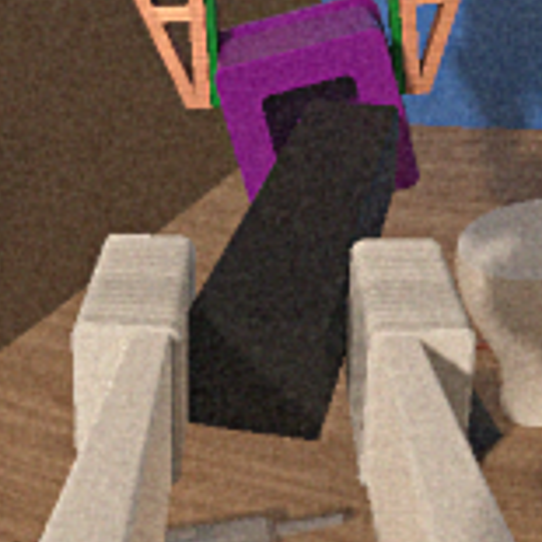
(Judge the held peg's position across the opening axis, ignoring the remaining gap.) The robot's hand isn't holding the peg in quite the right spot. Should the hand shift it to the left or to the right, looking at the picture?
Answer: It should shift it to the left.
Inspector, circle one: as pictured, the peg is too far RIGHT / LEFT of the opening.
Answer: Right
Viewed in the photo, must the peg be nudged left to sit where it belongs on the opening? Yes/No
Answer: Yes
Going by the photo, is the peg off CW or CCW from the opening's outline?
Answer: It's off 16.3° CW.
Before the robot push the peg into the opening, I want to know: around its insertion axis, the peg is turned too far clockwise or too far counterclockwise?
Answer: Too far clockwise
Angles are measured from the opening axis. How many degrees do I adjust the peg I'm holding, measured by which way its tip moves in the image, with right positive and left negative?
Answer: -12.9°
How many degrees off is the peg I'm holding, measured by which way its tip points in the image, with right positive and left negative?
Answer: 12.9°
